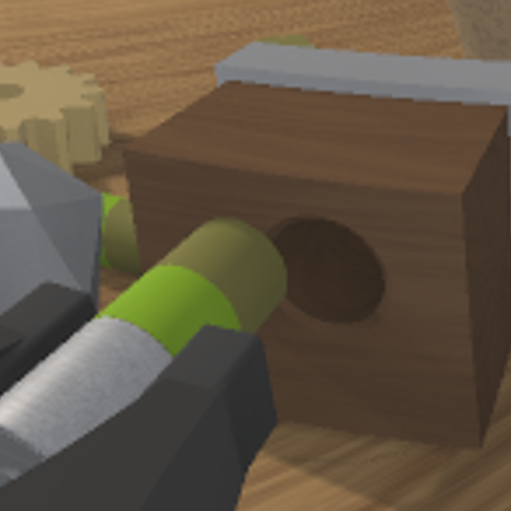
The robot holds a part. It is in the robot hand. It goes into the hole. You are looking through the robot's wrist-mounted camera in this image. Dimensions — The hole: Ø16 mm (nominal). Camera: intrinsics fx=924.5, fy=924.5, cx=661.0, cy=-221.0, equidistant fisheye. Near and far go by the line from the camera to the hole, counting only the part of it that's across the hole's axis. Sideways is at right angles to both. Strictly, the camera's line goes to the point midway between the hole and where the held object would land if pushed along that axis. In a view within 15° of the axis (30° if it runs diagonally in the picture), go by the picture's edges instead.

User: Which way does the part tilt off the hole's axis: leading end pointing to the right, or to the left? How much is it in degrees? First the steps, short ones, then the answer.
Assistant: Leading end at (240, 264)
30 mm back along its center line: (124, 381)
If it were straight, that would be at (130, 383)
The difference has a component of 5.5 px to the left
At about 9.56 px/mm, that's 5.5 / 9.56 = 0.6 mm
Its back end leans asin(0.6 / 30) = 1° that way, so its leading end points to the right
Final answer: Right, 1°
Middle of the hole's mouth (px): (323, 277)
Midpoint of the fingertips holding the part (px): (155, 353)
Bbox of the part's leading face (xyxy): [194, 216, 288, 309]
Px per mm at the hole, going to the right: 7.8
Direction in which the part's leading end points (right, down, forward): [0.04, 0.01, 1.00]
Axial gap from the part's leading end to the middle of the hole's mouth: 0.3 mm
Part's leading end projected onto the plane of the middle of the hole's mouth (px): (241, 263)
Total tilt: 1°
